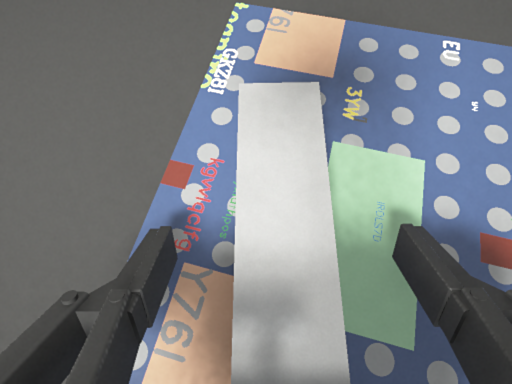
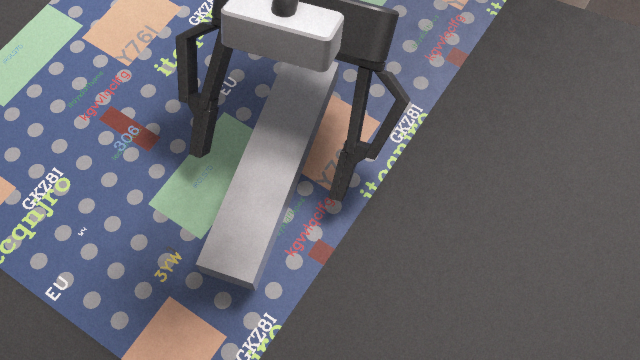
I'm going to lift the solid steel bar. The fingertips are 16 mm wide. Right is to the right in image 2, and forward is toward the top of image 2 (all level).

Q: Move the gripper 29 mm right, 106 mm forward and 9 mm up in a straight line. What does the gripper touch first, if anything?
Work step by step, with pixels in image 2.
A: Path of the gripper's tip: [267, 174] to [306, 47]
Height above the table: 12 mm to 21 mm
Nothing is in the way.
Answer: Nothing
